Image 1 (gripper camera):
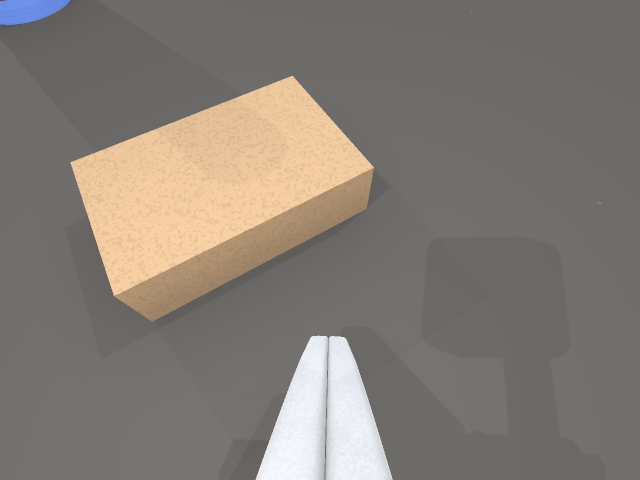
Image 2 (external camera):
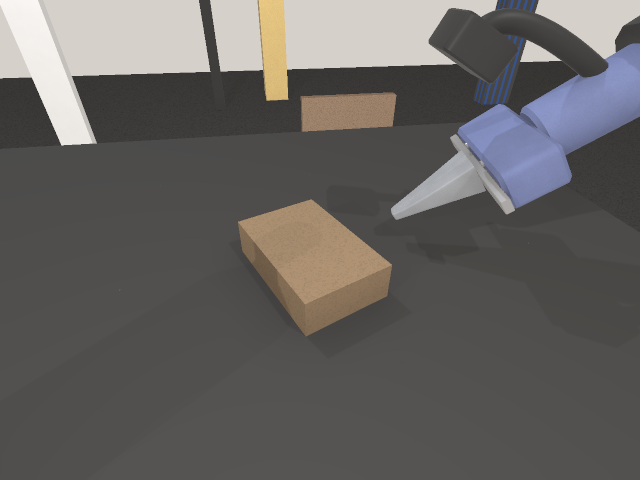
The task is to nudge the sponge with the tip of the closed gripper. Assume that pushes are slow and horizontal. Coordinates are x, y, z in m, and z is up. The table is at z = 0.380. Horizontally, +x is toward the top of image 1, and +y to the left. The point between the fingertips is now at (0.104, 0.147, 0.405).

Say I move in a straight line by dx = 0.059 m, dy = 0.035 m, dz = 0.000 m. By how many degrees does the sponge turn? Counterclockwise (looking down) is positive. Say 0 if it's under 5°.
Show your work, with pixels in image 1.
The push goes from (328, 342) to (239, 193).
In image 1, it goes mostly up.
The center of mass is at (228, 187). Projected to the push's height, it's at (222, 171).
The push's line passes through the center of mass.
Pushing up, through the center of mass, slides it with almost no turn.
Answer: 0

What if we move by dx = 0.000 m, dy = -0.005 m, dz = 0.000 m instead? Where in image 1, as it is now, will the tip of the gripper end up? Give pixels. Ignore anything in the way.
(343, 342)

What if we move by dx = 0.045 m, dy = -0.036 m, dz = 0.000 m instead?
(421, 220)

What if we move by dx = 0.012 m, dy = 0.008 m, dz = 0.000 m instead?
(303, 306)

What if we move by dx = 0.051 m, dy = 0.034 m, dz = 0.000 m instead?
(239, 210)

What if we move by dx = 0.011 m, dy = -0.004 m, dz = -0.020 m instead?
(337, 326)

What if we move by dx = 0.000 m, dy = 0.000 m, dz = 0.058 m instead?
(330, 262)

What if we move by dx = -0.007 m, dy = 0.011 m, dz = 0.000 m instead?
(293, 366)
